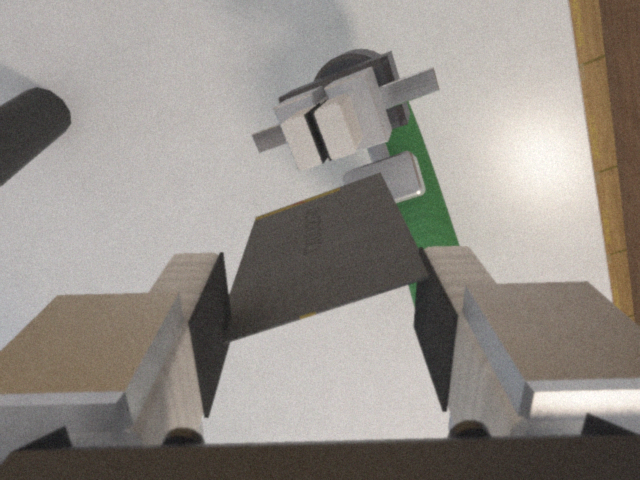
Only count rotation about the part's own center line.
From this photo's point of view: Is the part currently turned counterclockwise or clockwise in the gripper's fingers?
Counterclockwise

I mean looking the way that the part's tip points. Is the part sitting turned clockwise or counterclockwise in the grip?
Counterclockwise

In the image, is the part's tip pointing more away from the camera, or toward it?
Away

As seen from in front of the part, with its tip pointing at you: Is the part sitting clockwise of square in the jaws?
Yes
